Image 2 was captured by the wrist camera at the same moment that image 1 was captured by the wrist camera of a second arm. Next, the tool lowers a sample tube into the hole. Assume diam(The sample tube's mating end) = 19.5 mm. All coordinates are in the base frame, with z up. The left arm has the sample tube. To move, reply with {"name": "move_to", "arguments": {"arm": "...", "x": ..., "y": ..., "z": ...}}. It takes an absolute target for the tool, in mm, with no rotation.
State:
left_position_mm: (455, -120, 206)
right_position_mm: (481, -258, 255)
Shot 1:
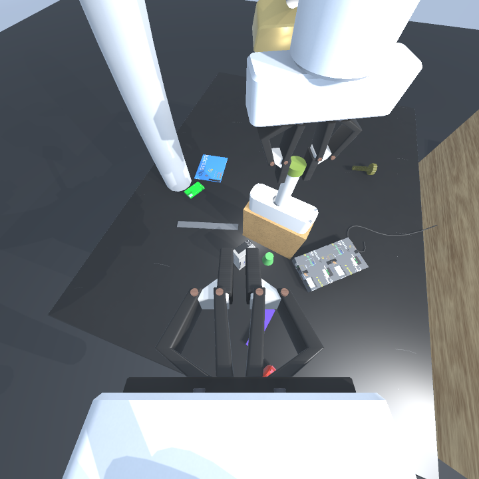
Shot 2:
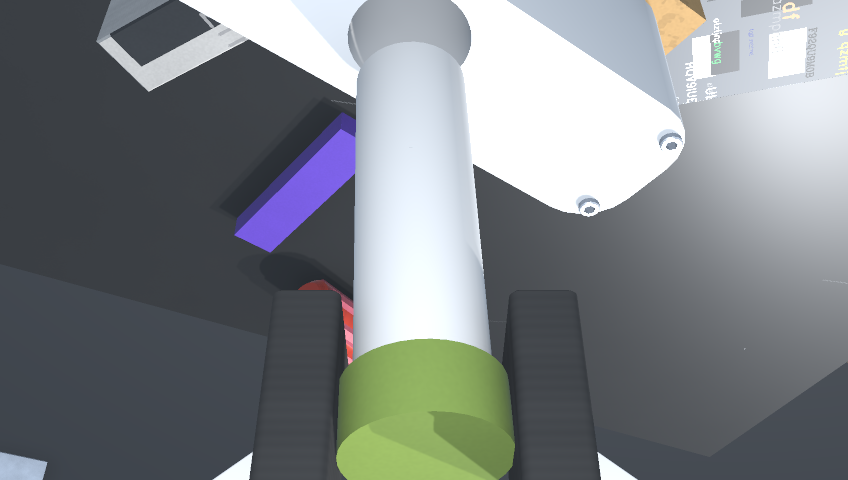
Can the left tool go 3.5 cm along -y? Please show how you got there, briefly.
Now at (455, -120, 206)
Move by (0, -35, 0)
x: 455 + 0 = 455
y: -120 - 35 = -155
z: 206 + 0 = 206
=> {"name": "move_to", "arguments": {"arm": "left", "x": 455, "y": -155, "z": 206}}
